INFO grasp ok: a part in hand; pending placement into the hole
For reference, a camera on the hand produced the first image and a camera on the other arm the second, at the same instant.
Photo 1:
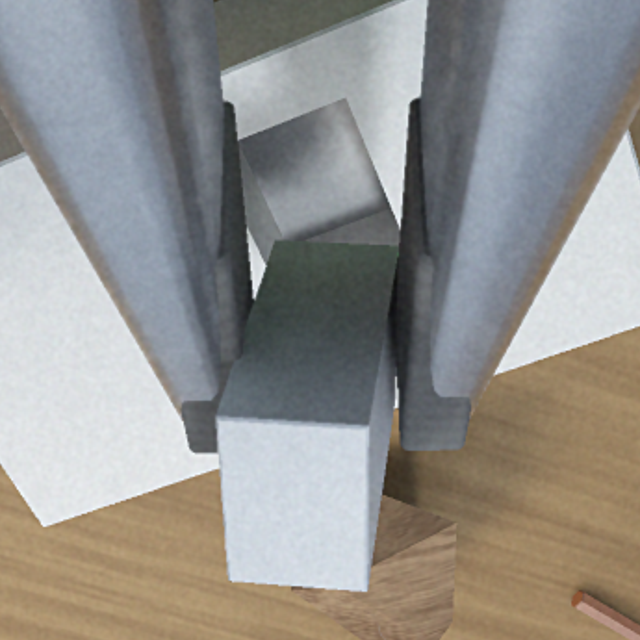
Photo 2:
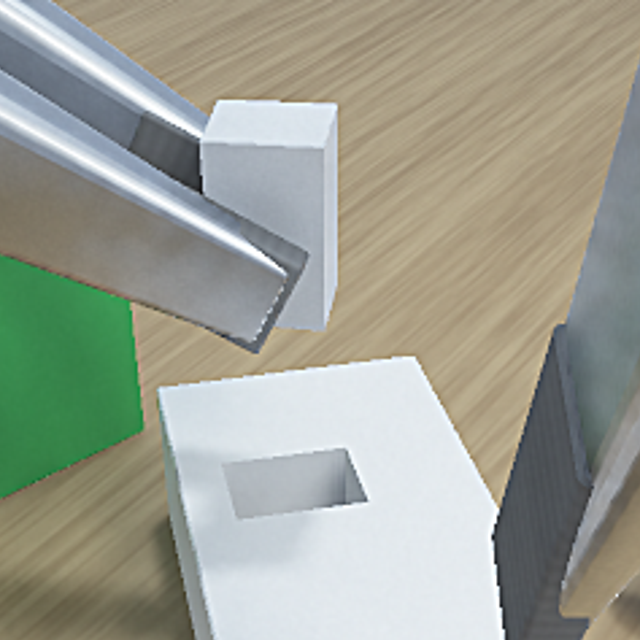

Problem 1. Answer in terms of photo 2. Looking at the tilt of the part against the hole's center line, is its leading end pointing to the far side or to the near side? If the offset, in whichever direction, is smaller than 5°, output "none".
Far side
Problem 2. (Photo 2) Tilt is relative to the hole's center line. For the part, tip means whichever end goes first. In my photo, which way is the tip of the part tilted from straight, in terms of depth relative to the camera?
Away from the camera
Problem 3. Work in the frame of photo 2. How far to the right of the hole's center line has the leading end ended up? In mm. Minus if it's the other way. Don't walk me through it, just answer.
-2
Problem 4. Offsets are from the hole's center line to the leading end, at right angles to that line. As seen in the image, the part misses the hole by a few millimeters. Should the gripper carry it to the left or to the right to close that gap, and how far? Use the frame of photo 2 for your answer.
To the right, 2 mm
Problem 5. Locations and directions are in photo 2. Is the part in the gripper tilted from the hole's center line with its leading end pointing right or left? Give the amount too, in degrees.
0°
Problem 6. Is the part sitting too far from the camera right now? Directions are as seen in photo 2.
Yes
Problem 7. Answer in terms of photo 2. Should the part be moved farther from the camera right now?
No
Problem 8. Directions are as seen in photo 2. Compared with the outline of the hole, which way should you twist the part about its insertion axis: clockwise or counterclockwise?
Twist it counterclockwise.
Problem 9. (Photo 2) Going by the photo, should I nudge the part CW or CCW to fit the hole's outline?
Nudge it 21° CCW.
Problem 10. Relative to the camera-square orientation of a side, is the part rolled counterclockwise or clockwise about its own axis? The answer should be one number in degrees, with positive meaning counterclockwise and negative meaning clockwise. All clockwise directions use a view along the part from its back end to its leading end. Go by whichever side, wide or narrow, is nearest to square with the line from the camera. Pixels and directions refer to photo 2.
-12
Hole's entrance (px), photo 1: x=314, y=206
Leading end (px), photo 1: x=337, y=319
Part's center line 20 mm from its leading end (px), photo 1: x=314, y=422
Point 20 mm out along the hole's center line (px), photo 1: x=314, y=276
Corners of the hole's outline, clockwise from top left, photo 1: x=210, y=151, x=345, y=97, x=412, y=259, x=285, y=305
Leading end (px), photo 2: x=276, y=305
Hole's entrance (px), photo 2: x=293, y=482
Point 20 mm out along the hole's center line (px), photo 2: x=291, y=391
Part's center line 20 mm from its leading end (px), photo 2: x=272, y=201
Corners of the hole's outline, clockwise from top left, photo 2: x=221, y=463, x=346, y=447, x=369, y=502, x=236, y=520
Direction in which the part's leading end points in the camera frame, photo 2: [0.06, 0.65, 0.76]
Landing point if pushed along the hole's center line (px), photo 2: x=281, y=473
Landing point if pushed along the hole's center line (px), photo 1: x=333, y=186
